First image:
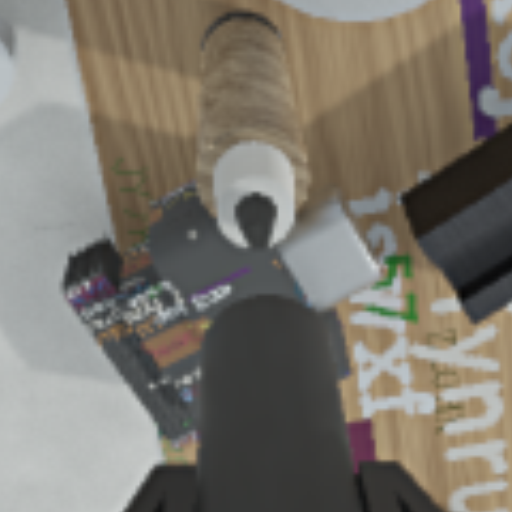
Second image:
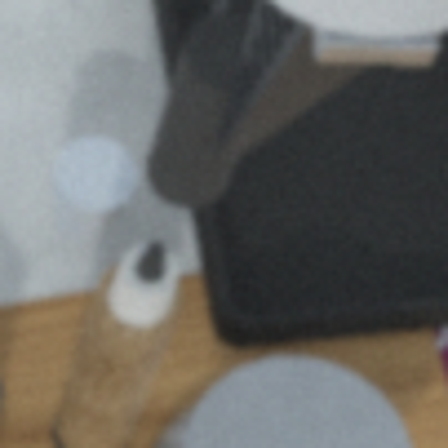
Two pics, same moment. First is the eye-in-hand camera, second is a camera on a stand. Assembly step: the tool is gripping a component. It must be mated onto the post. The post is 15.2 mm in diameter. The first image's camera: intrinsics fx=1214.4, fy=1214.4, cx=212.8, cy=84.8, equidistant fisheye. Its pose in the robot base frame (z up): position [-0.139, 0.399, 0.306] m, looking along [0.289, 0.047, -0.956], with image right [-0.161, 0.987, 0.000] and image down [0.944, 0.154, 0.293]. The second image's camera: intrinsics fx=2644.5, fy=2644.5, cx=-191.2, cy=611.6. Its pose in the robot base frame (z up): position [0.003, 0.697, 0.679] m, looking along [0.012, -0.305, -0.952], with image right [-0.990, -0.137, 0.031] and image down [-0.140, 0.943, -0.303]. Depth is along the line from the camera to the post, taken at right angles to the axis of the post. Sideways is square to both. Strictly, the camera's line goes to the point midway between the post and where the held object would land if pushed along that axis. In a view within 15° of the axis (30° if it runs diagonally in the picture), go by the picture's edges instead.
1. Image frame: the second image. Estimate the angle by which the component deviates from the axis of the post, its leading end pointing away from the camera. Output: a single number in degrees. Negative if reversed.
0
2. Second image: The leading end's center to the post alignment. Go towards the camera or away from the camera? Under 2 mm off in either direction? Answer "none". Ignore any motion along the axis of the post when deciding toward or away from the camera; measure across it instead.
none
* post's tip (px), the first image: (257, 237)
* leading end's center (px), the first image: (266, 352)
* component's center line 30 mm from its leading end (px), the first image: (275, 479)
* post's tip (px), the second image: (156, 250)
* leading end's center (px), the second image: (186, 171)
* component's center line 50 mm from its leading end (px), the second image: (228, 55)
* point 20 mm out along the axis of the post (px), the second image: (170, 211)
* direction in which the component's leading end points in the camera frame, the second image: [-0.03, 0.31, 0.95]
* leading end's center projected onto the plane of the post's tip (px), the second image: (158, 249)
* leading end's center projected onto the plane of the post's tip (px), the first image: (256, 235)
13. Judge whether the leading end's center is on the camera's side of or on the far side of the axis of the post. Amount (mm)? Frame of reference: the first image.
camera's side, 0.3 mm
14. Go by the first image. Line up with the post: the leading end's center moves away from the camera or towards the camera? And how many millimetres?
away, 0.3 mm
